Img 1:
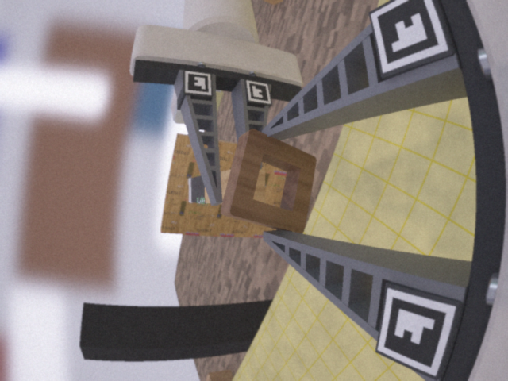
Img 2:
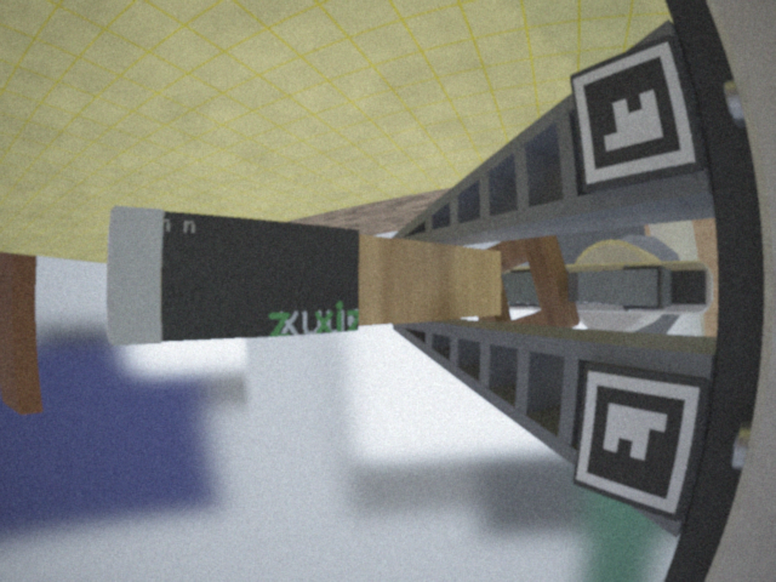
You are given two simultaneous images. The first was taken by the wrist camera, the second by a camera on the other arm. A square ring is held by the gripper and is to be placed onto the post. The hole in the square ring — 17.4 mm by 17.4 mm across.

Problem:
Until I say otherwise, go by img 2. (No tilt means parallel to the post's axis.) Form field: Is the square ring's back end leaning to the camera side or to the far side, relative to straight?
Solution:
The back end leans 3° to the camera side.
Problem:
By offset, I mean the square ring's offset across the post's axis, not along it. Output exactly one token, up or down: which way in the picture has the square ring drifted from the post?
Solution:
down
